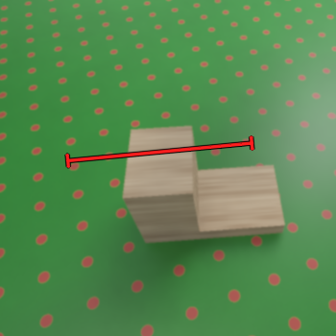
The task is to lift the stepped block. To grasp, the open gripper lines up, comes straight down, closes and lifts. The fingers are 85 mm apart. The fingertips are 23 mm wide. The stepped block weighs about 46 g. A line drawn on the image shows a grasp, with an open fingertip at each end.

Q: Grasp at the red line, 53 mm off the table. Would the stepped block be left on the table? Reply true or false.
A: true
